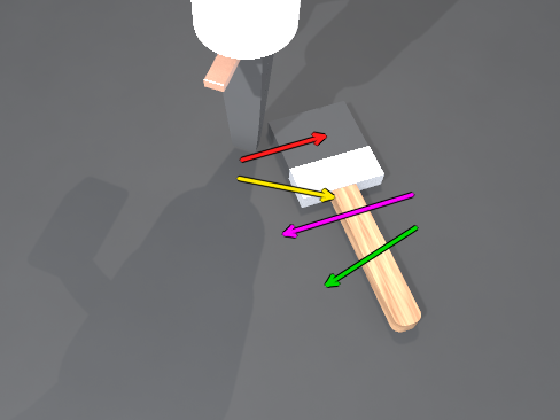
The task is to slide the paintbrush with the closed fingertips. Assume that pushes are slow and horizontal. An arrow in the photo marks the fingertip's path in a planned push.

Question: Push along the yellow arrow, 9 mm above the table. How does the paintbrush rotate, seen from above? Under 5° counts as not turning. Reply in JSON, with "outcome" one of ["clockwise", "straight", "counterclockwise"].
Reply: {"outcome": "counterclockwise"}
